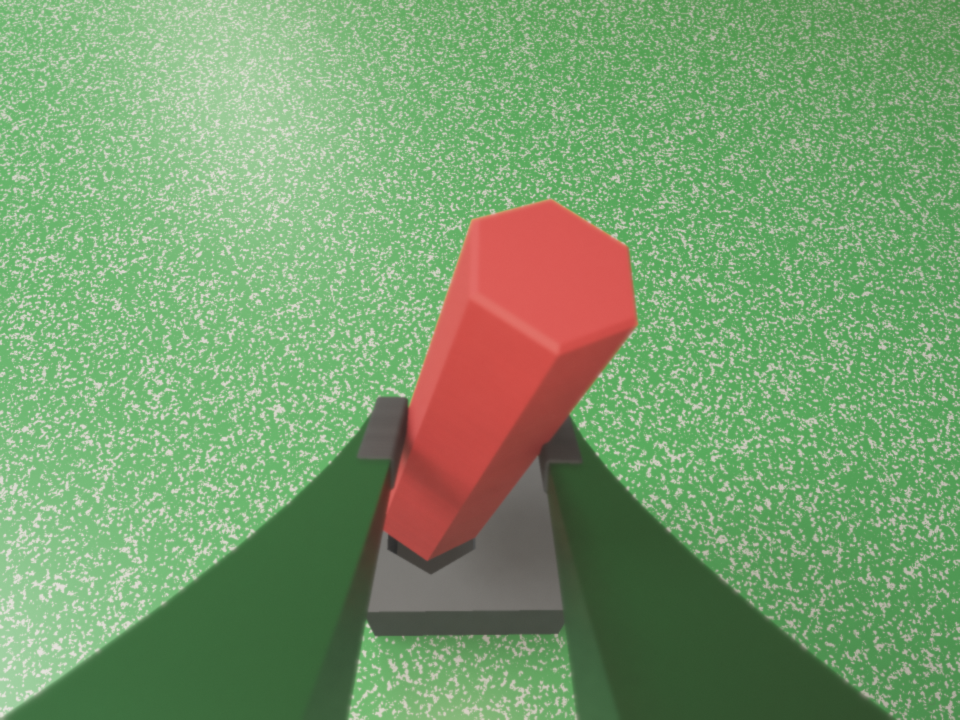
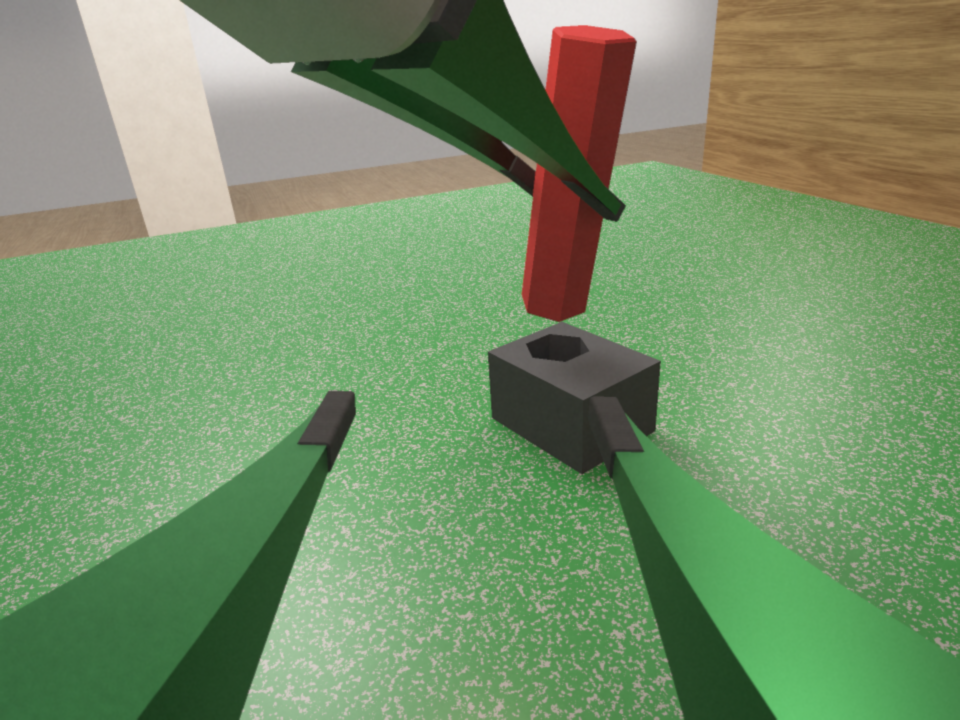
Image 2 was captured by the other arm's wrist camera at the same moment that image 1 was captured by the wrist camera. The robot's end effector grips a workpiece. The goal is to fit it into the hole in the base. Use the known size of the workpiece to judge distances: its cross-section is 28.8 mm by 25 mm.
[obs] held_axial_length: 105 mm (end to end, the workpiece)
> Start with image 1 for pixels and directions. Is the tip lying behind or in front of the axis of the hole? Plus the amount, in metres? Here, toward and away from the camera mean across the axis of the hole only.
in front, 0.0025 m

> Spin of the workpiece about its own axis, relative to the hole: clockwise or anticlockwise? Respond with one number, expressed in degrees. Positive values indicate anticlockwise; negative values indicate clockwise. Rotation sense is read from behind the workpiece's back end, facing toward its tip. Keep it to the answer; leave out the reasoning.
-1.8

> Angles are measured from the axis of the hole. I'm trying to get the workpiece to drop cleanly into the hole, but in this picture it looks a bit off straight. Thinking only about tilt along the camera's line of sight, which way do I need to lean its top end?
Away from the camera

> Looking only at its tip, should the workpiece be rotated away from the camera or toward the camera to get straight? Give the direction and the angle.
Toward the camera, 1.7°

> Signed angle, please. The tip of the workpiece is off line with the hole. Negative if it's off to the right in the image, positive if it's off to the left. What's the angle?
11.9°

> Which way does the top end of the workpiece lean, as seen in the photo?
Right
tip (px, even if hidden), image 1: (429,507)
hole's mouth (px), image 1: (431,524)
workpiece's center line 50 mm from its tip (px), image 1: (471,428)
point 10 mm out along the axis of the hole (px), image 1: (430,512)
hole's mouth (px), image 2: (557,347)
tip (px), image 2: (552,305)
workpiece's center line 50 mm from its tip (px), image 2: (569,192)
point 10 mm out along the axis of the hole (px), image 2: (556,326)
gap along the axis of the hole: 0.0209 m
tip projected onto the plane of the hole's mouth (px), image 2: (553,349)
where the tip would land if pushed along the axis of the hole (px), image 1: (432,532)
